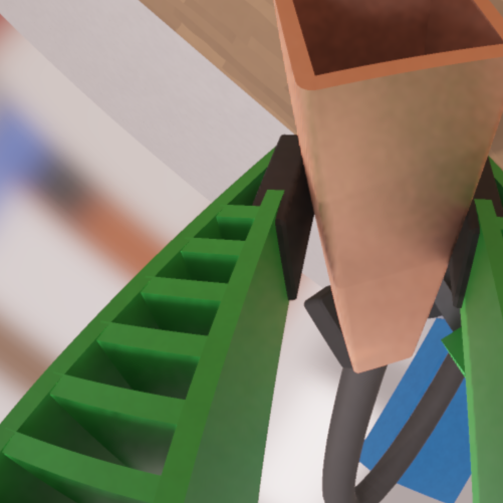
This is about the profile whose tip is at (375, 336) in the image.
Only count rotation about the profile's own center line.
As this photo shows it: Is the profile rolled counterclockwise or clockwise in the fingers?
Counterclockwise
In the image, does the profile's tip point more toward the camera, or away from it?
Away
